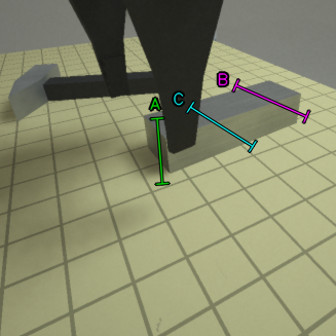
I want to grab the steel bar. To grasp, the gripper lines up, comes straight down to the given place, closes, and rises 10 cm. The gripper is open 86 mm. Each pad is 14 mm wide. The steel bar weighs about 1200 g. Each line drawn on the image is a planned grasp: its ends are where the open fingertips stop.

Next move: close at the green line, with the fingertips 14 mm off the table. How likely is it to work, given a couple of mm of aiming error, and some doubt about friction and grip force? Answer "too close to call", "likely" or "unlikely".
unlikely
